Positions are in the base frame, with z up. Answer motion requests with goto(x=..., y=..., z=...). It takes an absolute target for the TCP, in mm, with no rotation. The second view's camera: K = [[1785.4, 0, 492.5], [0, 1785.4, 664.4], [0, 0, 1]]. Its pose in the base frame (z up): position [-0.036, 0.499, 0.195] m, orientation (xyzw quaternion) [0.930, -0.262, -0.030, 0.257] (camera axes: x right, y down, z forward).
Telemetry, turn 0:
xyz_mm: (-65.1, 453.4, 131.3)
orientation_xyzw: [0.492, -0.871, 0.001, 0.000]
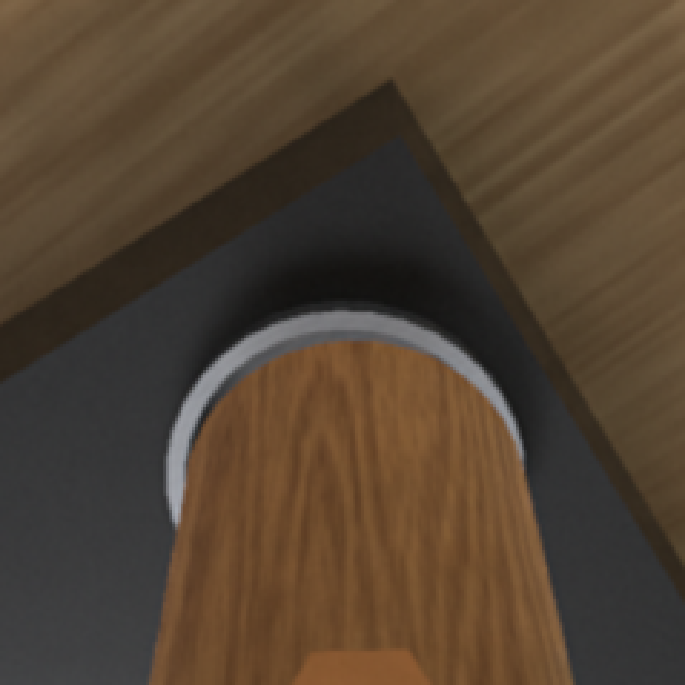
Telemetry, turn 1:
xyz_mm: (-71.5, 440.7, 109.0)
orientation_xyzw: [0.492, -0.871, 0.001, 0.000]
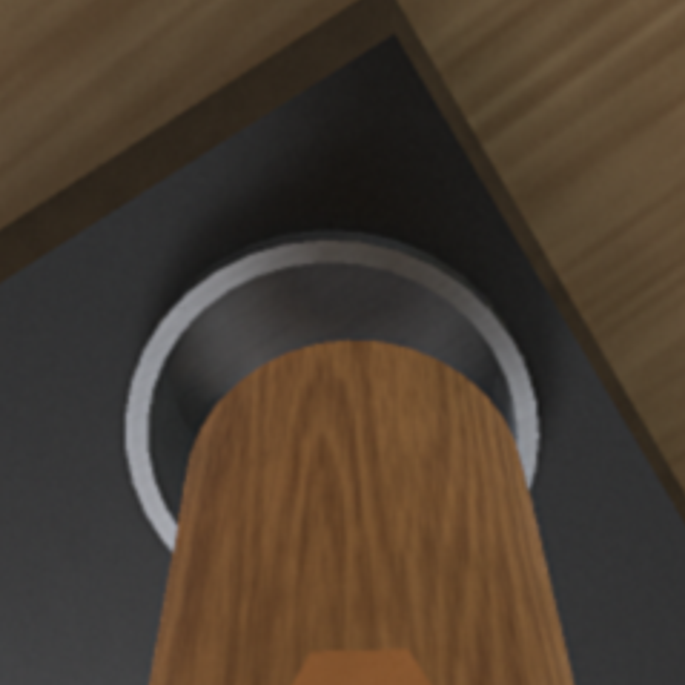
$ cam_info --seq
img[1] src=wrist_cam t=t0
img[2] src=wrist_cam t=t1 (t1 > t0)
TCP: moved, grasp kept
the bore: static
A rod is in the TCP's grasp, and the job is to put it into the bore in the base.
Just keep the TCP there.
goto(x=-71.5, y=440.7, z=109.0)
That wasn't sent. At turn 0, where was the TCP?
(-65.1, 453.4, 131.3)
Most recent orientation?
[0.492, -0.871, 0.001, 0.000]
